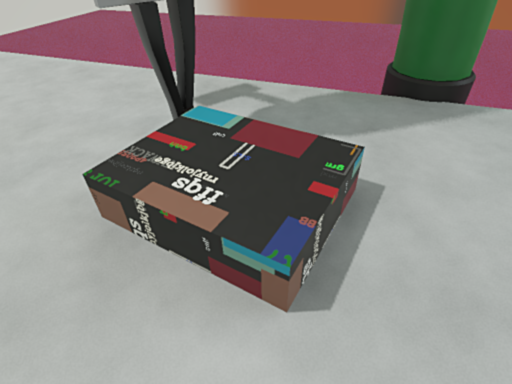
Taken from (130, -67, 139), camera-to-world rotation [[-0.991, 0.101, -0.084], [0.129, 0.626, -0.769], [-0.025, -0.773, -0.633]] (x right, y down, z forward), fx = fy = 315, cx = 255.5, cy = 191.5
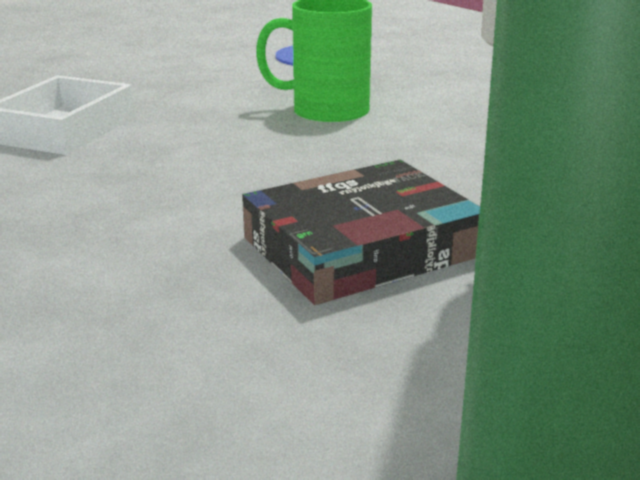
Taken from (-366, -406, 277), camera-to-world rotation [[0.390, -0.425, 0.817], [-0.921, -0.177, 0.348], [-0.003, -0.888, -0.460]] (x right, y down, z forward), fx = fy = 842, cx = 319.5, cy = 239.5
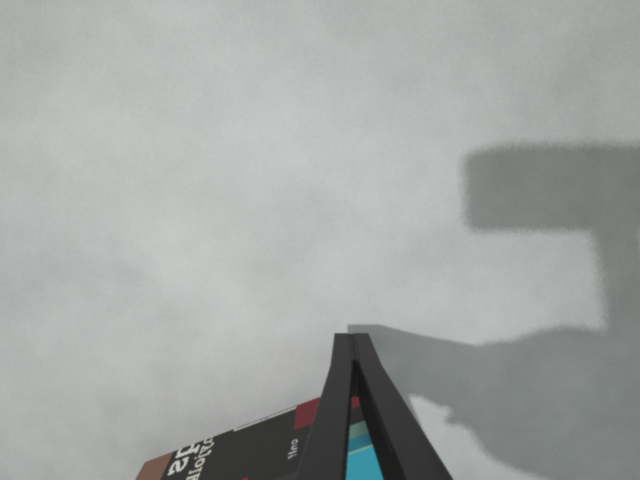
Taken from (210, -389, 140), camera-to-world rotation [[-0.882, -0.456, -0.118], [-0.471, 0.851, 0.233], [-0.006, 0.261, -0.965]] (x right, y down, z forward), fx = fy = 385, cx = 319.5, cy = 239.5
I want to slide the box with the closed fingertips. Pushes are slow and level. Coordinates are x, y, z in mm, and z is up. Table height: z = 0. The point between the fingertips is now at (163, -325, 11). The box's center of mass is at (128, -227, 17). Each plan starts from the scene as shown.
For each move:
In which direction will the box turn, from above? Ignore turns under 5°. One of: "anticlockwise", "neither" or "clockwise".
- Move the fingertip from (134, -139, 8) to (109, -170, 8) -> anticlockwise
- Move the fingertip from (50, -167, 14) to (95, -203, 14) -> neither
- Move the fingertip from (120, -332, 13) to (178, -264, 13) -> anticlockwise
